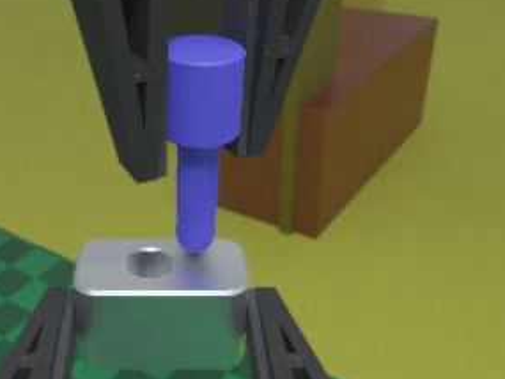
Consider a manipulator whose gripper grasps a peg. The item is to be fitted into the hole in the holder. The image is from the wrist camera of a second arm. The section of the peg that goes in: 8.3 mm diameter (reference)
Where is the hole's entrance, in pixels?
(150, 262)
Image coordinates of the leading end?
(194, 248)
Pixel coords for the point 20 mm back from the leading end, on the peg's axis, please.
(197, 167)
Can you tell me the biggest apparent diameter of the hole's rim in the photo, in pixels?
46
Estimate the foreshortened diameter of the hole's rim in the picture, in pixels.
28
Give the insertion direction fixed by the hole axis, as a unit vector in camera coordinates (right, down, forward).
[0.00, 0.84, 0.55]
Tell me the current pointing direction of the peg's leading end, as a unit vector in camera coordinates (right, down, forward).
[0.00, 0.84, 0.55]
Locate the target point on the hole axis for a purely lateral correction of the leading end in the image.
(150, 259)
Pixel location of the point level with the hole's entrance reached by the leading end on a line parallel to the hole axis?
(194, 251)
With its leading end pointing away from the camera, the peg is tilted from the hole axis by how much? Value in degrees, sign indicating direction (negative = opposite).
0
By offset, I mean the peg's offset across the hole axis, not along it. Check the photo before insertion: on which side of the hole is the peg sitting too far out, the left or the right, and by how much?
The right, 9.4 mm
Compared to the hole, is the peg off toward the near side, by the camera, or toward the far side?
Toward the far side, 4.2 mm.
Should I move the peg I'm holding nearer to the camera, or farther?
I should move it nearer.
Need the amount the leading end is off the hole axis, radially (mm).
10.3
